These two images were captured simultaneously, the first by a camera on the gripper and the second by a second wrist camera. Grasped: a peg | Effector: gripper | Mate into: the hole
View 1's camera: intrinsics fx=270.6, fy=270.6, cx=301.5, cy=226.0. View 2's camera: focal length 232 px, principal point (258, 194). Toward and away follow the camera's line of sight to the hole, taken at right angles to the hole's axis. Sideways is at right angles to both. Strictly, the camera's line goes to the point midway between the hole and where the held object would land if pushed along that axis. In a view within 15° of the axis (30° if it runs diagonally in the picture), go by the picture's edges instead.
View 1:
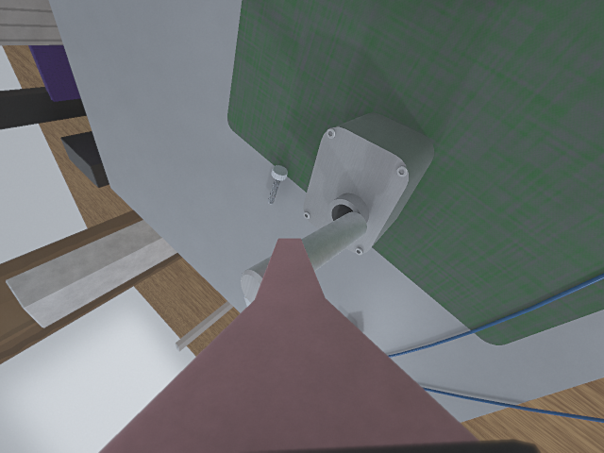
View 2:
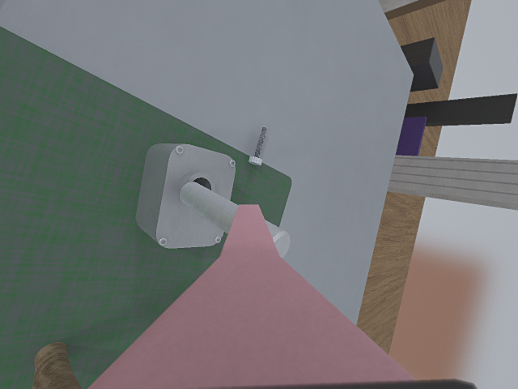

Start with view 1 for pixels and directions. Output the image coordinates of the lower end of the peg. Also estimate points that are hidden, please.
(355, 224)
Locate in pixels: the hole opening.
(343, 217)
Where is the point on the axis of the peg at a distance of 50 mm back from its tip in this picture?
(302, 258)
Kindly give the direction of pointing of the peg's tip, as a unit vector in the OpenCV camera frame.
[0.62, -0.31, 0.72]
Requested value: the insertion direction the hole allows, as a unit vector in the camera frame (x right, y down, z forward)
[0.61, -0.45, 0.65]
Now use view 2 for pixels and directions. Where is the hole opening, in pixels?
(200, 189)
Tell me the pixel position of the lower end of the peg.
(189, 192)
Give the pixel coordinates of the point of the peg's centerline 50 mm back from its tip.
(237, 222)
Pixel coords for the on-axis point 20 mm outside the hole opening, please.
(216, 194)
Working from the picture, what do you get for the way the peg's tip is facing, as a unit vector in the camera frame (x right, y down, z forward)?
[-0.69, -0.31, 0.66]
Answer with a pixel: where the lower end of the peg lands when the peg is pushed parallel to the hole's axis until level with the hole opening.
(188, 192)
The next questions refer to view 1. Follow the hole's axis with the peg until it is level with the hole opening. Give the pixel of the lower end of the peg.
(357, 222)
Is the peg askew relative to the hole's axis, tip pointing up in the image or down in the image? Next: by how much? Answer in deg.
down, 6°
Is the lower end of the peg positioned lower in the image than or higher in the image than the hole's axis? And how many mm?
lower, 8 mm
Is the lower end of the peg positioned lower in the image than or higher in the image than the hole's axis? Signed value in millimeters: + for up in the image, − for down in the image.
-8
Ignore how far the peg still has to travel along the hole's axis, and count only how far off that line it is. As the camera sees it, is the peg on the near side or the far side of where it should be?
the near side
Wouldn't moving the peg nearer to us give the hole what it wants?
No
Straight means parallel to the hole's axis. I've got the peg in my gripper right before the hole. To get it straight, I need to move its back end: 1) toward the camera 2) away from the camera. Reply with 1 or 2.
2
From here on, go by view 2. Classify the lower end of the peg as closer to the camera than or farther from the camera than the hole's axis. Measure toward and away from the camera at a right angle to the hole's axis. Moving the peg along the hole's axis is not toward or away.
closer
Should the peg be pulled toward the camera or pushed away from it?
pushed
